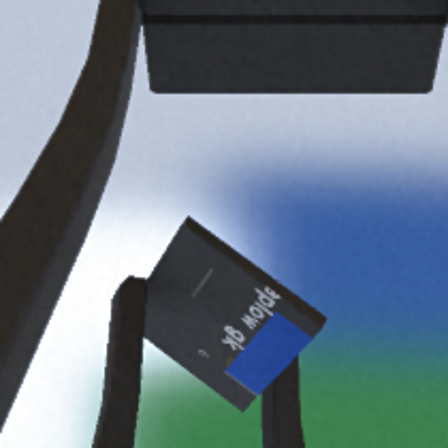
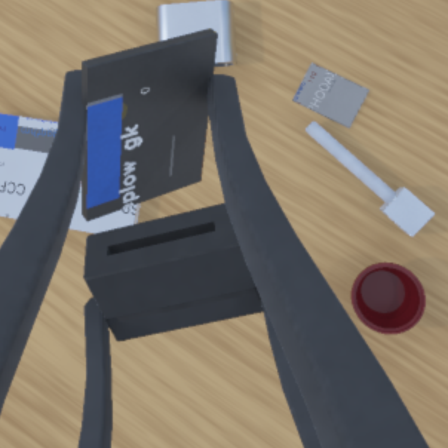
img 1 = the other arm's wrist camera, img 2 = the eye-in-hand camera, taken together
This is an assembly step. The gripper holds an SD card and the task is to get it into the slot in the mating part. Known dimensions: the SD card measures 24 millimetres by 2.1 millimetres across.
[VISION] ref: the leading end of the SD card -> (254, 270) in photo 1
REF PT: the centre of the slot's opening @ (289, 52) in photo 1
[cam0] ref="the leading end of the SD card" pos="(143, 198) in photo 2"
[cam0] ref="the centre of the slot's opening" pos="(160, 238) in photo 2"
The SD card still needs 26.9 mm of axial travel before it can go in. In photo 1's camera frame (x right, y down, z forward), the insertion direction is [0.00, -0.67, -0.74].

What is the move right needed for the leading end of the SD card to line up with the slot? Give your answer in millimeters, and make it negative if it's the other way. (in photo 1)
4.0

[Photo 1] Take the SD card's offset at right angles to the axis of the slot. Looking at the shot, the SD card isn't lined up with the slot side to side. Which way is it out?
Left
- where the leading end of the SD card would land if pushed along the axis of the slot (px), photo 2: (184, 294)
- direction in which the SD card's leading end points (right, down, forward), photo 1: [0.35, -0.63, -0.70]
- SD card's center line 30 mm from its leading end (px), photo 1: (188, 356)
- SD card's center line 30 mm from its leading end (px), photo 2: (151, 56)
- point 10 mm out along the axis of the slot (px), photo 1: (287, 98)

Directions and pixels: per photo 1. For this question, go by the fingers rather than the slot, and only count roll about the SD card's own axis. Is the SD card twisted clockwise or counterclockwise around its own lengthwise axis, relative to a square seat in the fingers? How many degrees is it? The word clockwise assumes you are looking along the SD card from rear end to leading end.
counterclockwise, 30 degrees

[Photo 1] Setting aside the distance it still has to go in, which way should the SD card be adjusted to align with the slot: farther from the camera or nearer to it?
Farther
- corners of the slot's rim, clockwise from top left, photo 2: (107, 246), (214, 221), (215, 230), (106, 255)
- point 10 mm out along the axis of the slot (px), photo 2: (146, 206)

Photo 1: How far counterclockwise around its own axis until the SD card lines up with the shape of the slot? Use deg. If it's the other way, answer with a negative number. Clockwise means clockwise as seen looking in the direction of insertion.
-30
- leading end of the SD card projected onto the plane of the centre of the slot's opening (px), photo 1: (255, 163)

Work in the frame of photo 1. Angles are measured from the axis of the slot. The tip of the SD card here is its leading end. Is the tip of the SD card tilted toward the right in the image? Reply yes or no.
yes
